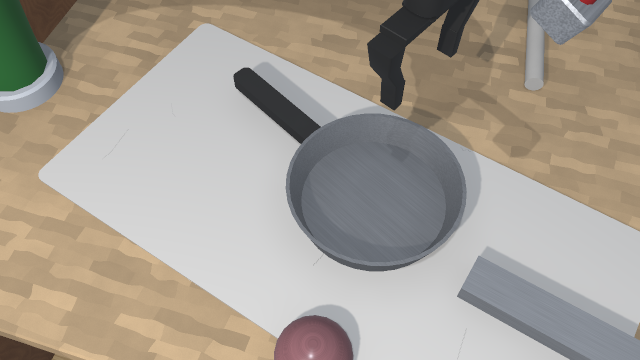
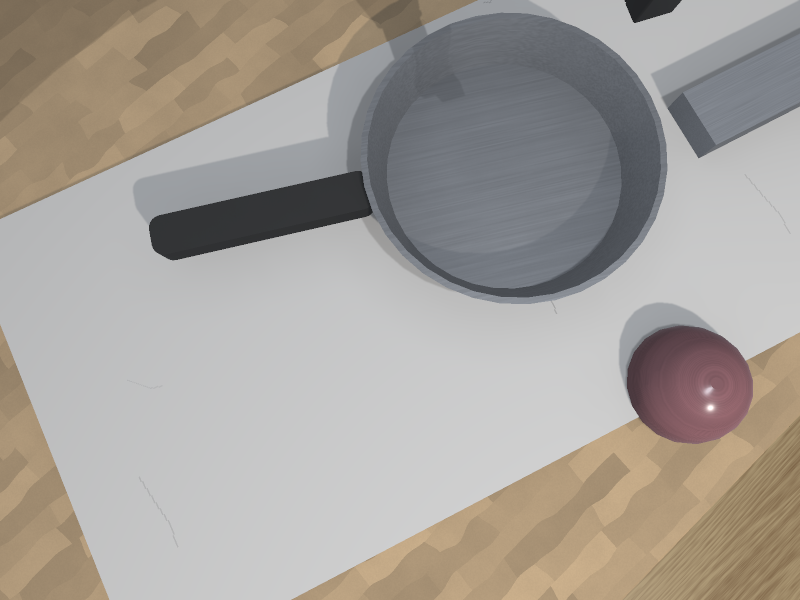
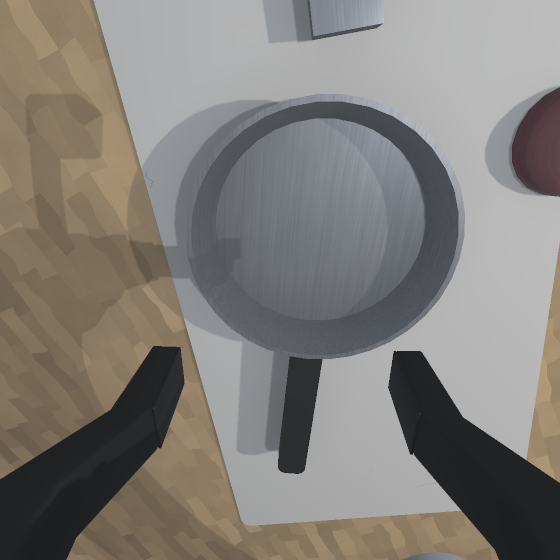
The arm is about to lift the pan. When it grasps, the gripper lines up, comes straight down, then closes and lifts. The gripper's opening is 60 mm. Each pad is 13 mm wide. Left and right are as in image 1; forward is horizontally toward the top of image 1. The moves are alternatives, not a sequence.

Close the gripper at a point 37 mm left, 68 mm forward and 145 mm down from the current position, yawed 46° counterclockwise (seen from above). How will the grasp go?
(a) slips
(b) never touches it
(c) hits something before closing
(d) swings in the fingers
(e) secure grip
d

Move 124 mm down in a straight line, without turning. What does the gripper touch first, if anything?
Nothing

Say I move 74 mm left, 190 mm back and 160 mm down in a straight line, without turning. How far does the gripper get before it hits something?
About 240 mm
